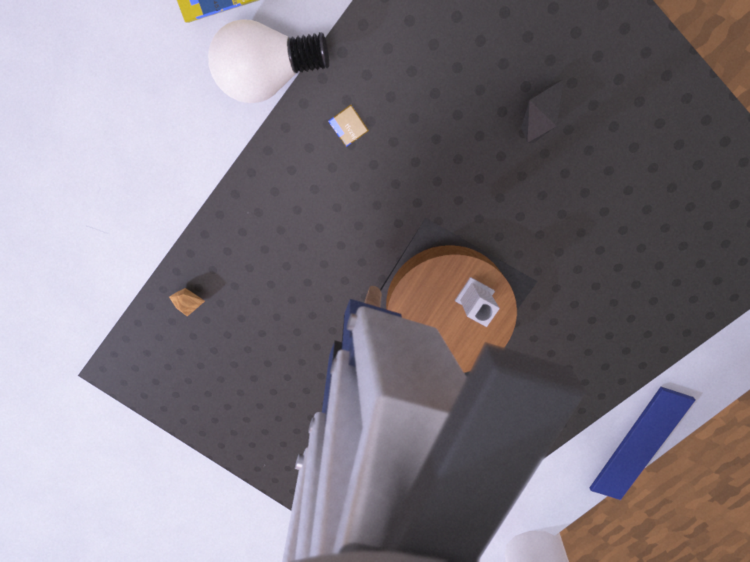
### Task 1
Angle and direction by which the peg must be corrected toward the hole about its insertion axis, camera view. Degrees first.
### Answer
10.4° clockwise

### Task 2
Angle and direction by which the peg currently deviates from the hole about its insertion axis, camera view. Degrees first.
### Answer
10.4° counterclockwise

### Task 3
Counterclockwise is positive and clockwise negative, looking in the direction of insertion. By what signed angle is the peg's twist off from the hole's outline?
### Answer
+10.4°

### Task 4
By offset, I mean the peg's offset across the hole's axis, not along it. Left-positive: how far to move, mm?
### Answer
-53 mm

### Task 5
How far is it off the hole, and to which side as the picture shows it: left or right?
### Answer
53 mm to the left

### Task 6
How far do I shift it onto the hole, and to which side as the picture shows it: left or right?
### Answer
53 mm to the right

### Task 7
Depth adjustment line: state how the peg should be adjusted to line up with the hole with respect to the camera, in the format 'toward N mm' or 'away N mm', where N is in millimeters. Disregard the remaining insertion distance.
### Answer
away 28 mm

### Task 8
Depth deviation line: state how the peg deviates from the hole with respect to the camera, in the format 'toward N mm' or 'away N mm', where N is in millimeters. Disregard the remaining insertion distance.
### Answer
toward 28 mm

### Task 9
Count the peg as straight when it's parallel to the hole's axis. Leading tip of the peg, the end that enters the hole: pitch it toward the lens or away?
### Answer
Toward the lens
